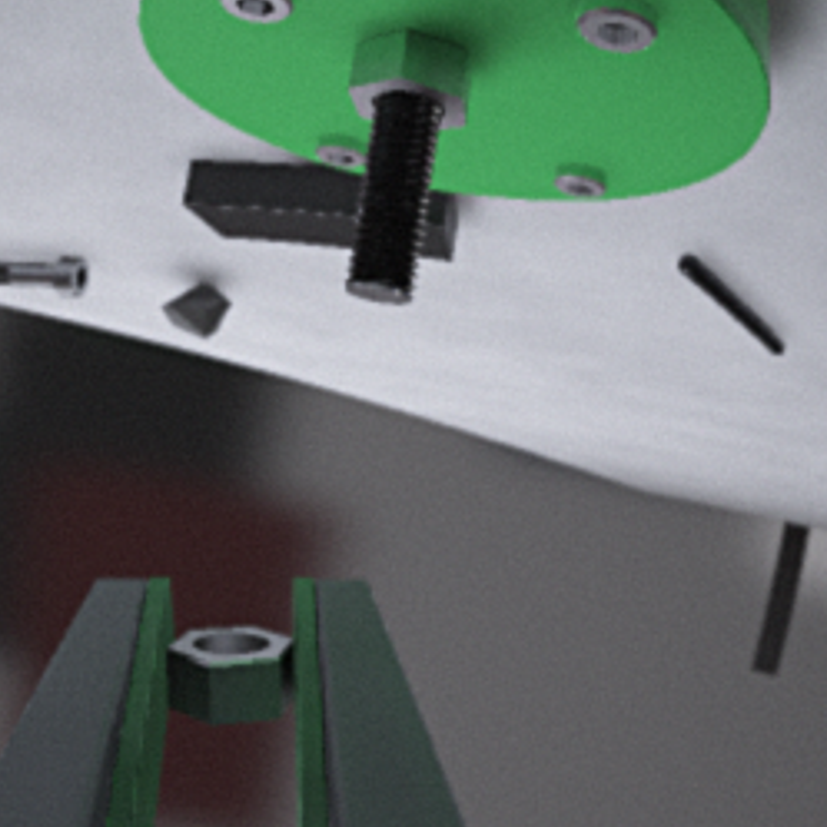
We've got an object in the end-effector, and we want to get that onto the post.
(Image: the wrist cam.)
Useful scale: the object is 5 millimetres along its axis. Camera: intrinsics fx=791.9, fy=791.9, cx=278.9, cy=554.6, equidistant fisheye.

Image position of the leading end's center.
(231, 643)
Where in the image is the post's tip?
(378, 296)
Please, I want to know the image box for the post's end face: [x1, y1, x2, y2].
[343, 286, 413, 305]
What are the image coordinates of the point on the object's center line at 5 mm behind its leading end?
(232, 700)
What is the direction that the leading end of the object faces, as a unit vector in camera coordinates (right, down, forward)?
[0.00, -0.99, -0.17]
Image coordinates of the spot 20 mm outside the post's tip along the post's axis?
(337, 535)
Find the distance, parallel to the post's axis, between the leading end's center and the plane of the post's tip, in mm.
30 mm
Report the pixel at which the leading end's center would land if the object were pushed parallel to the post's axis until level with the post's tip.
(293, 277)
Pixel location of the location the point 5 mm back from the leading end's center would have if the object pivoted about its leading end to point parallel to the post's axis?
(222, 700)
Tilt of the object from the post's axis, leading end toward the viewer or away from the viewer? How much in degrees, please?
Toward, 2°
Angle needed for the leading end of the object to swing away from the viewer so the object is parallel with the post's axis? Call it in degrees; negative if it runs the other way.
2
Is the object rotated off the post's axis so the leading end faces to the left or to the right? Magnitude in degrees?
Left, 9°
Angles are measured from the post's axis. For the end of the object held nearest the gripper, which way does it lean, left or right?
right
